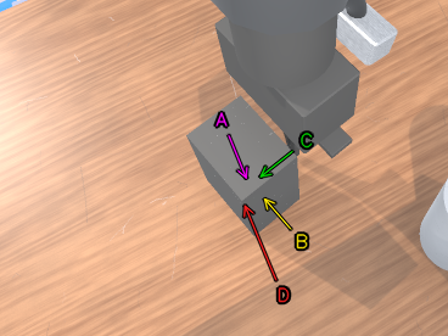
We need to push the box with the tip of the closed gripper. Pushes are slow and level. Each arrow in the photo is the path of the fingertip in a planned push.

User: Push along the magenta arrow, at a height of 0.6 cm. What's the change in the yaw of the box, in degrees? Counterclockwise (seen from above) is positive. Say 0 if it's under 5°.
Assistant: 0
